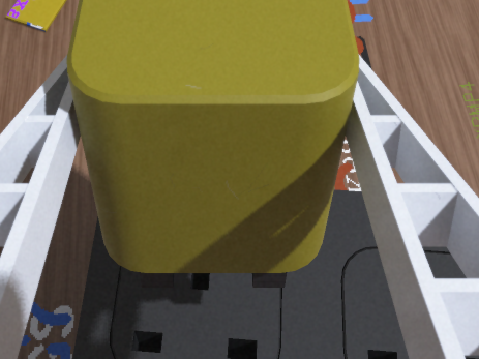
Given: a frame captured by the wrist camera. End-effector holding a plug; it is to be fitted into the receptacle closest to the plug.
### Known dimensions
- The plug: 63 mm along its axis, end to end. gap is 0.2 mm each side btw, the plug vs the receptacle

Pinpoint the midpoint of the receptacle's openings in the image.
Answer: (198, 303)

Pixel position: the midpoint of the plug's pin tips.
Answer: (213, 237)

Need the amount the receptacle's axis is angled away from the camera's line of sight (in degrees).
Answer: 15°

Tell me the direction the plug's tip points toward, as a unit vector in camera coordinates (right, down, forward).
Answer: [0.00, 0.71, 0.70]

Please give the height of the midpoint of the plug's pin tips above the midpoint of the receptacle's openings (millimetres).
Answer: 28.9 mm

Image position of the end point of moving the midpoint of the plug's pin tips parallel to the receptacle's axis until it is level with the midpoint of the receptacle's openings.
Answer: (211, 279)

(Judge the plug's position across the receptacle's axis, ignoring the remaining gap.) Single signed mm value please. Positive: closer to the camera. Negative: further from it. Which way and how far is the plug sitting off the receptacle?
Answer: -5.8

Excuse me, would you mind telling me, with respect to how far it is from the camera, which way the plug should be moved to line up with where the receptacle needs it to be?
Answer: Nearer the camera

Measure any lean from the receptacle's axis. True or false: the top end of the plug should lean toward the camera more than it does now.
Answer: True

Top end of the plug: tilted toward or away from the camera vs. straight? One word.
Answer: away

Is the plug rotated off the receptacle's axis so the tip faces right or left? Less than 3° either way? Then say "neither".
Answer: neither

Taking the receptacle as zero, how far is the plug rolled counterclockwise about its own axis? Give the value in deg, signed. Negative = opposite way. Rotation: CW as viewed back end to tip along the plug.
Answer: 4
